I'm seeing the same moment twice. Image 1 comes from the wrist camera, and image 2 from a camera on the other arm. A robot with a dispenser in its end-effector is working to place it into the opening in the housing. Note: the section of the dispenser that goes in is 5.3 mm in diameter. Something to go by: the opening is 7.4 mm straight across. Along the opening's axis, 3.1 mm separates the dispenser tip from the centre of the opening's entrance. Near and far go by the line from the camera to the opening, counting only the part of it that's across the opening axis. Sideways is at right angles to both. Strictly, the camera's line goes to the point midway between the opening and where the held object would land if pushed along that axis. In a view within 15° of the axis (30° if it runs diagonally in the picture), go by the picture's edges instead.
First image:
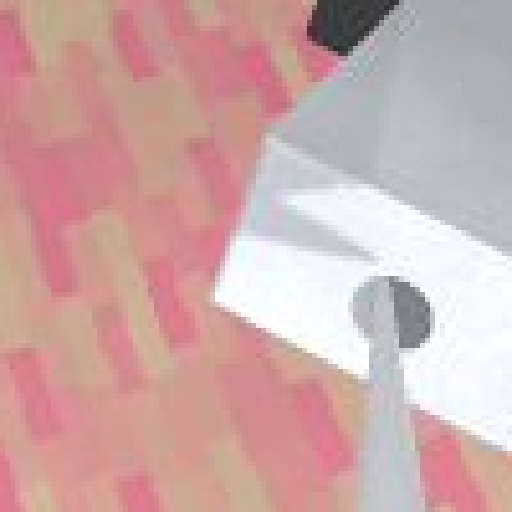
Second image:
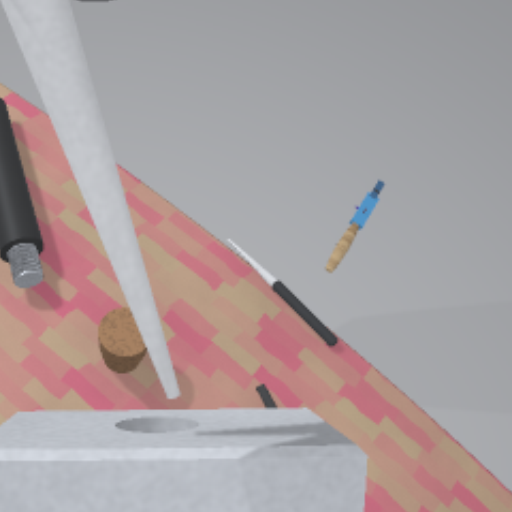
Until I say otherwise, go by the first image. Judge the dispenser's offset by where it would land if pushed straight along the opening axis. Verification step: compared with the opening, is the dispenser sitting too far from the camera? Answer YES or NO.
NO
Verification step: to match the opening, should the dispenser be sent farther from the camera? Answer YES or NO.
YES
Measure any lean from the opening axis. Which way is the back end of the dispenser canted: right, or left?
It's canted right.
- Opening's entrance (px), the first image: [391, 314]
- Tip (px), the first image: [383, 282]
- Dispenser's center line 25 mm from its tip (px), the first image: [388, 461]
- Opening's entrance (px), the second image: [157, 424]
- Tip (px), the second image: [174, 396]
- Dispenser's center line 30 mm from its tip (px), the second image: [49, 38]
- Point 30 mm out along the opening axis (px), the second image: [153, 86]
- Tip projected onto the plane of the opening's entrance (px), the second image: [174, 435]
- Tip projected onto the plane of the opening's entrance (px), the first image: [395, 264]
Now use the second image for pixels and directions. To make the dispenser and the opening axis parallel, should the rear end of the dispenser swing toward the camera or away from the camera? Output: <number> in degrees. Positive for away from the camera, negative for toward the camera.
7.3
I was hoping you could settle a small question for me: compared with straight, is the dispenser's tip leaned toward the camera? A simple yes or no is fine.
No
